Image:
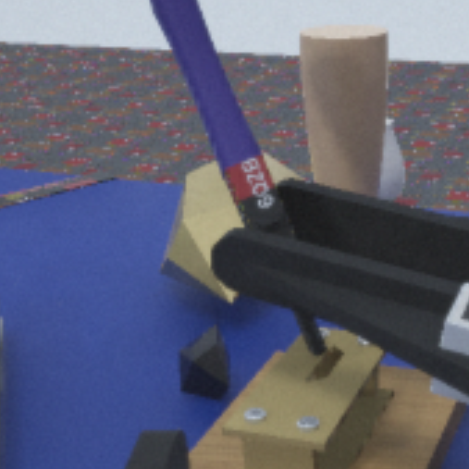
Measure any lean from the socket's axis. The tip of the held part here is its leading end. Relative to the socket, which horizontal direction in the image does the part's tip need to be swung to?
Left

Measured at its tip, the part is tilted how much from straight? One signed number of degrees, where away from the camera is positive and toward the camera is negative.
-21°

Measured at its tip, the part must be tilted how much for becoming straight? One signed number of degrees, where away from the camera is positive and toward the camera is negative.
+21°

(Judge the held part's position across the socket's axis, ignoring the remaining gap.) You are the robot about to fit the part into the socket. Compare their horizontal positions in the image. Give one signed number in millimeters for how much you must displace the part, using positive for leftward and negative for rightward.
-1.8 mm

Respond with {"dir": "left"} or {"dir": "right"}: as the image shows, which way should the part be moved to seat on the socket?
{"dir": "right"}

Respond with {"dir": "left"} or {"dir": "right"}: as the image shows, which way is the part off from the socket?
{"dir": "left"}
